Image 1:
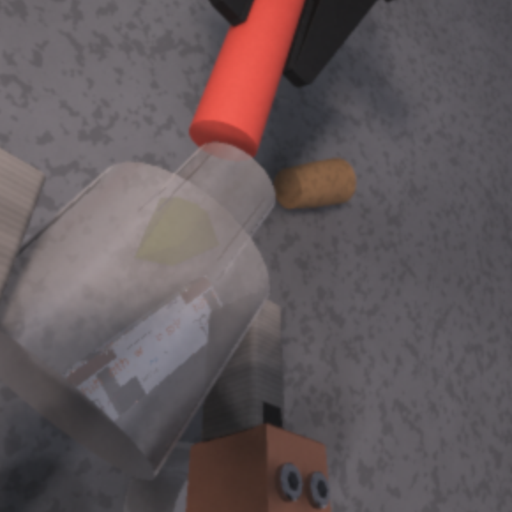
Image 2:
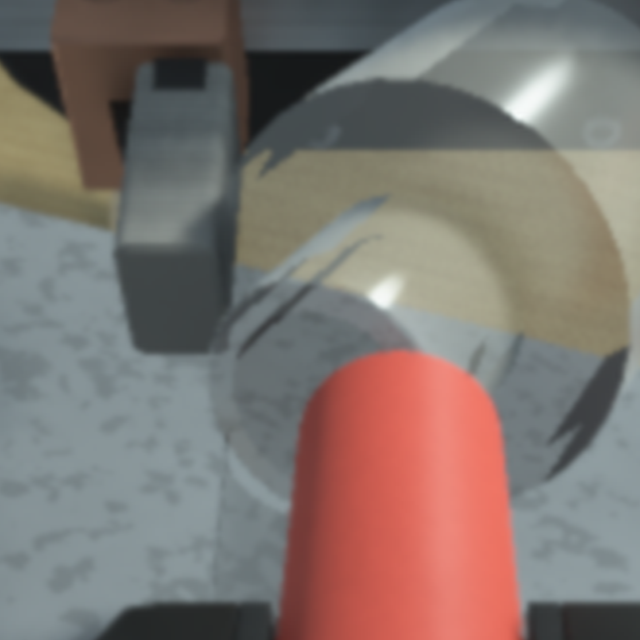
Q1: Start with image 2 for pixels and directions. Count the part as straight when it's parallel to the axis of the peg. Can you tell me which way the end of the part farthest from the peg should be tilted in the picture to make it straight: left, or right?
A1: Left

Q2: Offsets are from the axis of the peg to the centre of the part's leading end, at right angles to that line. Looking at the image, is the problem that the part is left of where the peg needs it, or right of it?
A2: It's left of it.
